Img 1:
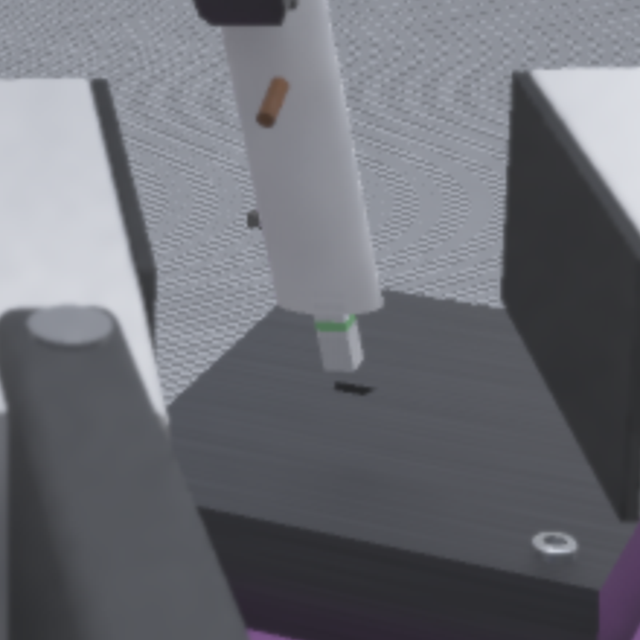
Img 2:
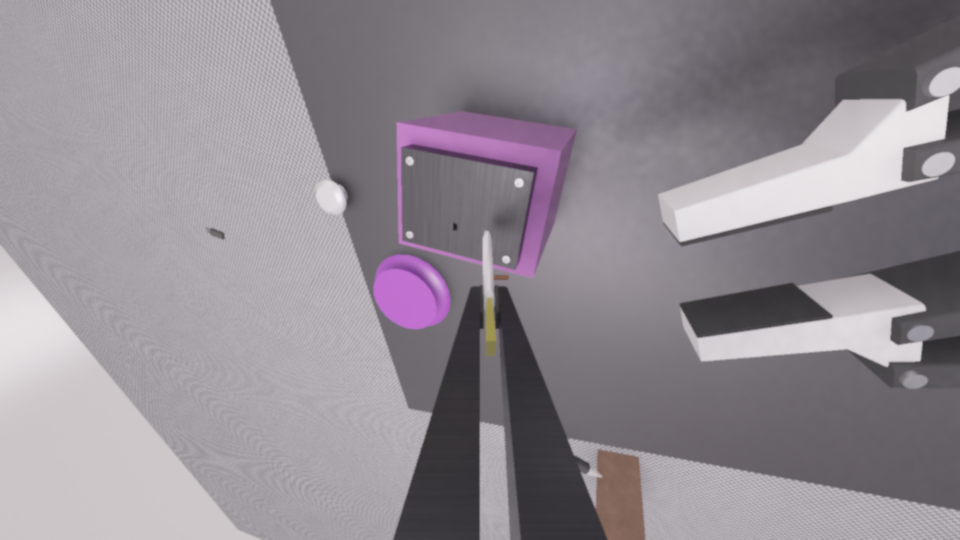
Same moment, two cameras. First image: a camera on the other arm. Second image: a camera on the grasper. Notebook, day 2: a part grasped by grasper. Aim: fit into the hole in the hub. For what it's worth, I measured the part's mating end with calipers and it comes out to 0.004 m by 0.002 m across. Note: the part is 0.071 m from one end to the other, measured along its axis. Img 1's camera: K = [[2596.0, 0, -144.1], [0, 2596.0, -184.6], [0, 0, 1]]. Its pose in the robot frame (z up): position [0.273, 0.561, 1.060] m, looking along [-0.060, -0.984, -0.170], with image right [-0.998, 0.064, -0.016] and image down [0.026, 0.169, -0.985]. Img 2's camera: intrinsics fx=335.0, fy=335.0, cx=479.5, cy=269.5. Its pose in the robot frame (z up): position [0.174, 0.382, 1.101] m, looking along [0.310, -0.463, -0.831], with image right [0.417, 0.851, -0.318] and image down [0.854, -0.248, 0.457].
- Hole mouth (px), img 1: [352, 388]
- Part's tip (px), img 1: [341, 365]
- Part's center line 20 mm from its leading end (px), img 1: [309, 201]
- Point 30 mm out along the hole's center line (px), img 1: [357, 123]
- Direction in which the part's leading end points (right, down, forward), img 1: [0.23, 0.88, 0.41]
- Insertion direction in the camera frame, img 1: [0.02, 0.99, 0.17]
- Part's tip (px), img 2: [486, 234]
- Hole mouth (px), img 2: [455, 226]
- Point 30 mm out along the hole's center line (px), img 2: [429, 250]
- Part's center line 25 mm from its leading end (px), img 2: [487, 263]
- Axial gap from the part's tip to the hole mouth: 10.9 mm
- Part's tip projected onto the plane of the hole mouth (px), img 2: [493, 226]
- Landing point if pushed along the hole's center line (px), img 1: [339, 467]
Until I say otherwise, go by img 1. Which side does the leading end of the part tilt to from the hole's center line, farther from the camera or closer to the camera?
Farther
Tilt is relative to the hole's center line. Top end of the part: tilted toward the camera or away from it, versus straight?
Toward
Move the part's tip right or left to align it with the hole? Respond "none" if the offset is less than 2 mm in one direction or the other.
none
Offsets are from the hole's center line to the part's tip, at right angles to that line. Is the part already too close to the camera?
Yes
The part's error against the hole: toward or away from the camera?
Toward
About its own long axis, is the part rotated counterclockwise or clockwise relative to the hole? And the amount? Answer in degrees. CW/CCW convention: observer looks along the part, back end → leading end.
Can't tell exactly from this view: probably between 6° clockwise and 28° counterclockwise. A closer look or another angle would help.
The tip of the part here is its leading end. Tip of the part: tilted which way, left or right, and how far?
10° to the right
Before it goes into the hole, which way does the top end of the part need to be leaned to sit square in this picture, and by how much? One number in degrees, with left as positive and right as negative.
-10°
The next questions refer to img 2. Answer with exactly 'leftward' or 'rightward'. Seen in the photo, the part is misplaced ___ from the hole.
rightward
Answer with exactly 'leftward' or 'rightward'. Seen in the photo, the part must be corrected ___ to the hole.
leftward
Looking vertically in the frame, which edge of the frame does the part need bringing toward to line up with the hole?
The bottom edge
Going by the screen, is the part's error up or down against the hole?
The error is up on the screen.
